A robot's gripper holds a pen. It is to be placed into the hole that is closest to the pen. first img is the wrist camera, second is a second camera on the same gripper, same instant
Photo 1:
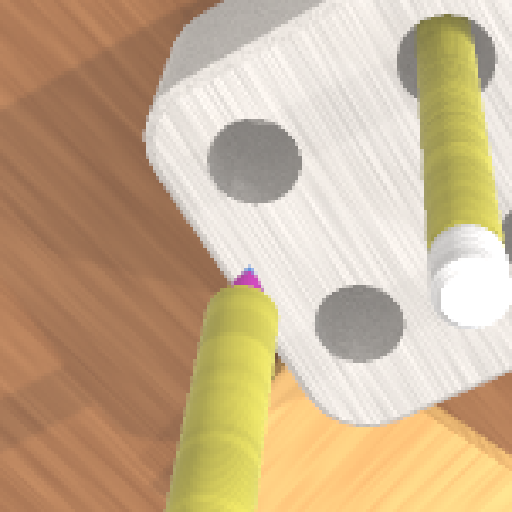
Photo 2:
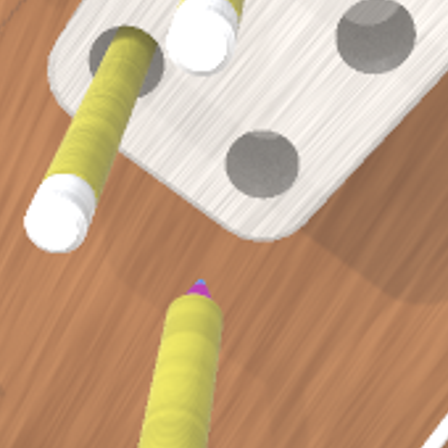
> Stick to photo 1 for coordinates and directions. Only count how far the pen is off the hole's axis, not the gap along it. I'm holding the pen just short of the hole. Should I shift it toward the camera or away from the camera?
I should shift it away from the camera.
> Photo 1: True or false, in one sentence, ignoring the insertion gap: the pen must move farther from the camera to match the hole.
True, it must move farther from the camera.
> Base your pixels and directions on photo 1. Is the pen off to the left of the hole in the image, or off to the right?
It's off to the right.
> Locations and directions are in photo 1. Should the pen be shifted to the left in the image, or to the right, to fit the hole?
It should be shifted to the left.
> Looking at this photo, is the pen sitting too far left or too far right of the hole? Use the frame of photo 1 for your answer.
It's sitting too far right.
